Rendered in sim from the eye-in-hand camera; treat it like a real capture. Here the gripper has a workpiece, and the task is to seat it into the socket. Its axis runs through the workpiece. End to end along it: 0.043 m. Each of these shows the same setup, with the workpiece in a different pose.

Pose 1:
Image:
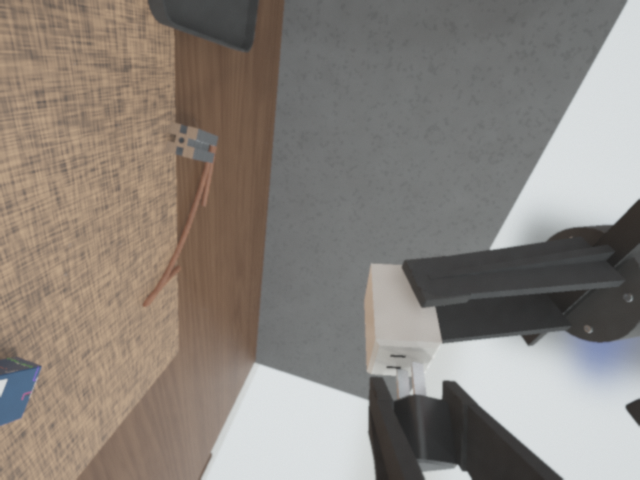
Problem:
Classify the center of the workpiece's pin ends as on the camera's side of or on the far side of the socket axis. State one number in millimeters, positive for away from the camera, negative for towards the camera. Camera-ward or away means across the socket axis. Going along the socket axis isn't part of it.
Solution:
4

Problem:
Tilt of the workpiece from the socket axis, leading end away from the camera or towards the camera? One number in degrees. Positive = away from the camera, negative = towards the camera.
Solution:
-4.7

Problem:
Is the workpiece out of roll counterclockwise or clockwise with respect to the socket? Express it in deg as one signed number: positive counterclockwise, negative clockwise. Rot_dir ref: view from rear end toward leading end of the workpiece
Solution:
-22.9
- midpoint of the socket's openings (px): [395, 362]
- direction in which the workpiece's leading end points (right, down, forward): [0.07, -0.78, 0.62]

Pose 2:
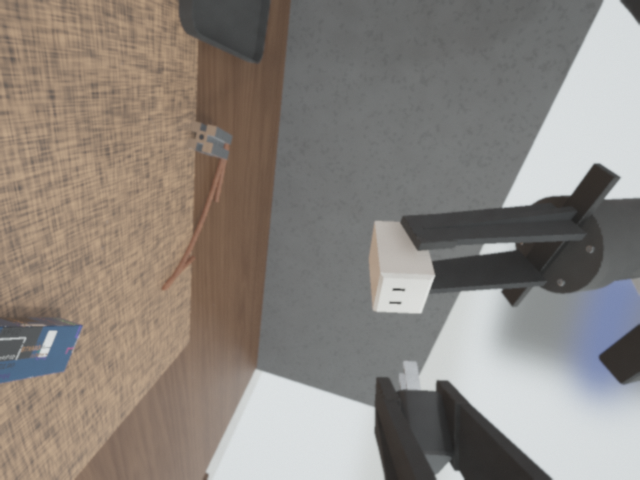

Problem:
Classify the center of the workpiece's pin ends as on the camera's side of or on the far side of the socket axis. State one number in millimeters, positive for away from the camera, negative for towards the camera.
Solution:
0

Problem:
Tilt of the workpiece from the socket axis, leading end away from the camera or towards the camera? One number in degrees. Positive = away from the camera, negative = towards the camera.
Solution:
0.0

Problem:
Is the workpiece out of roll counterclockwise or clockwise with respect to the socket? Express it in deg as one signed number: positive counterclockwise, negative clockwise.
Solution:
0.0
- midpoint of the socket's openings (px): [397, 296]
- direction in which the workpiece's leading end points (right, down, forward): [0.04, -0.69, 0.73]

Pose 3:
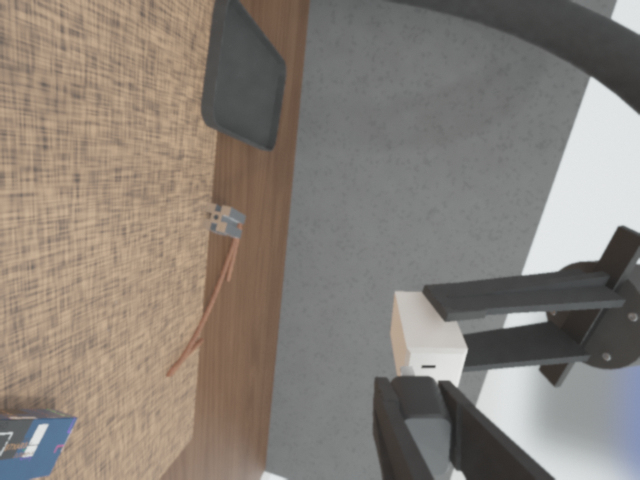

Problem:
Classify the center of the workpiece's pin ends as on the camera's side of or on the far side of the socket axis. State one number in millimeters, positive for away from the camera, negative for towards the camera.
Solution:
-6

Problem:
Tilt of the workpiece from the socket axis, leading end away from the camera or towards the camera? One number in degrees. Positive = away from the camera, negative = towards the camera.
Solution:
13.0

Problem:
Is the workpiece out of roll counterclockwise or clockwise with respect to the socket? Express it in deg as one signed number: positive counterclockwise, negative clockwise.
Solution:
2.5
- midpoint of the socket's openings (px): [426, 374]
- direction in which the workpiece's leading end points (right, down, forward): [0.05, -0.29, 0.96]

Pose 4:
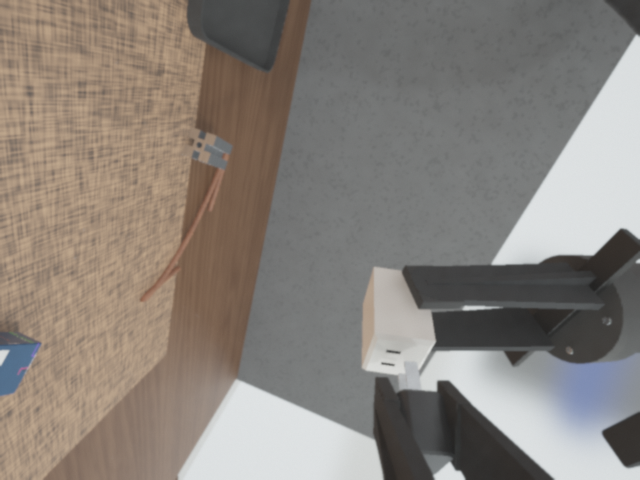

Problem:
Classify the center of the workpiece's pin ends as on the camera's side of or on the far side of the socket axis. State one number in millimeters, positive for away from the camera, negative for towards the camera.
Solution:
-3

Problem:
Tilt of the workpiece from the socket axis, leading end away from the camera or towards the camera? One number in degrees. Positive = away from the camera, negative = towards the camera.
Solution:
-2.0

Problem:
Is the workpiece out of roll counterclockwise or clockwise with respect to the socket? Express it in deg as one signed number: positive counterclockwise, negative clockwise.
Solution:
1.0
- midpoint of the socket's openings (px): [390, 358]
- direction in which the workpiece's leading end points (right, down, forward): [0.04, -0.69, 0.73]
